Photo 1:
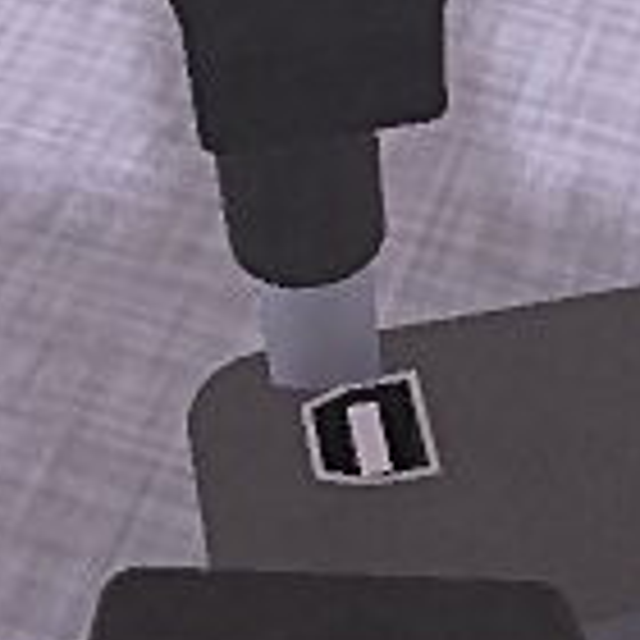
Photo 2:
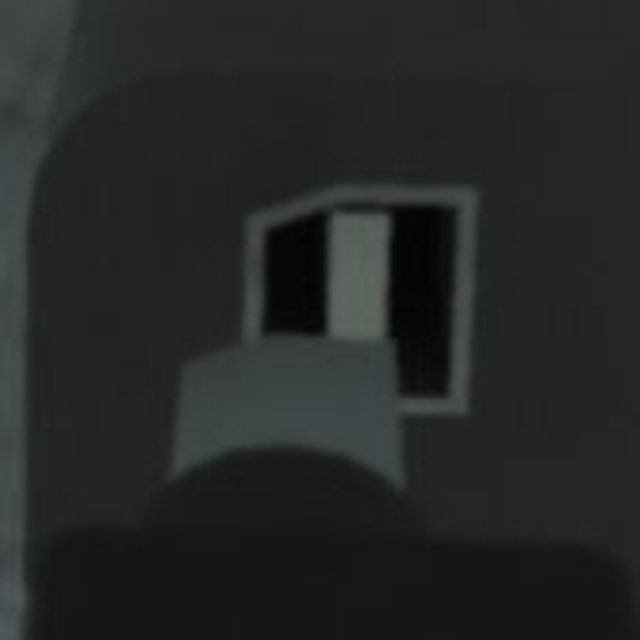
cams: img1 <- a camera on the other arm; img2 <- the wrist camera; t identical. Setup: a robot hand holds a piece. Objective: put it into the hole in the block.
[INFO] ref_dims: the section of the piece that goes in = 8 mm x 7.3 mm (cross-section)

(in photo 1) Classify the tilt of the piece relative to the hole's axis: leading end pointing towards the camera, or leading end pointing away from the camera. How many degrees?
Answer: 2° towards

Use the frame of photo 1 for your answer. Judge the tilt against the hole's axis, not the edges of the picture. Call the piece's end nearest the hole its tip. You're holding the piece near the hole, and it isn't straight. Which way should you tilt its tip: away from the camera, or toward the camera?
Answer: away

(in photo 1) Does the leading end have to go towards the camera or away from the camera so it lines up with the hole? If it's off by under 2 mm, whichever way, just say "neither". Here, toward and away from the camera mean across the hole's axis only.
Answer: neither

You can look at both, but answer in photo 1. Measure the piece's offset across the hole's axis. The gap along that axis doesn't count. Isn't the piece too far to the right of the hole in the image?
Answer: No

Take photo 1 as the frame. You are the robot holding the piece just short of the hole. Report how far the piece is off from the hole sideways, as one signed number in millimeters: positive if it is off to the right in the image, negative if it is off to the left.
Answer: -3 mm
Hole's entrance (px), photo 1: [368, 431]
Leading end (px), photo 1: [320, 347]
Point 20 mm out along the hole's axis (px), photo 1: [351, 246]
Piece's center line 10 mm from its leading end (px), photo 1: [307, 245]
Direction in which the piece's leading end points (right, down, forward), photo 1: [0.09, 0.64, 0.76]
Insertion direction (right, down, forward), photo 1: [0.08, 0.61, 0.79]
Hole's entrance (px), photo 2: [358, 299]
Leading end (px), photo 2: [284, 439]
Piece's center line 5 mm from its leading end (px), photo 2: [282, 509]
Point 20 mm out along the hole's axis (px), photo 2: [368, 588]
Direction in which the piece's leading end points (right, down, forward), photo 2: [0.00, -0.18, 0.98]
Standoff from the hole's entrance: 11 mm
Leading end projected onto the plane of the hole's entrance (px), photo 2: [287, 301]
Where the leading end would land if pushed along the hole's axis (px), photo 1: [331, 440]

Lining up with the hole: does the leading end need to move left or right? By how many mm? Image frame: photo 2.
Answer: 3 mm right
